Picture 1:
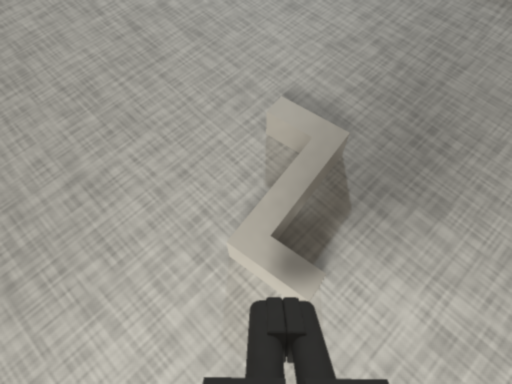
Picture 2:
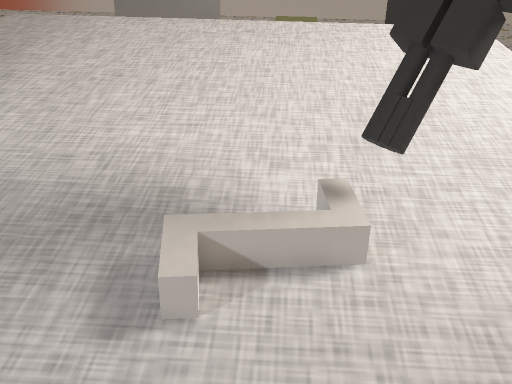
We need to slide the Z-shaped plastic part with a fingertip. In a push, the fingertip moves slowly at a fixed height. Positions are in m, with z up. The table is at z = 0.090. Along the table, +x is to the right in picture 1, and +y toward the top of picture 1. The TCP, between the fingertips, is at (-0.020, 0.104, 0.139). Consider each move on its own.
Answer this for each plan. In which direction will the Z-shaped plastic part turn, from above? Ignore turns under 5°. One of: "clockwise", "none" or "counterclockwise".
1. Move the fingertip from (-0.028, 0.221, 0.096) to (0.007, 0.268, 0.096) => clockwise
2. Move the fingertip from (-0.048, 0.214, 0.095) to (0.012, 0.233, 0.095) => clockwise
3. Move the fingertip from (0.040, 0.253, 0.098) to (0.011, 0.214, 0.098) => none
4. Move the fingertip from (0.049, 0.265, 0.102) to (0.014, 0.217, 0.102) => none
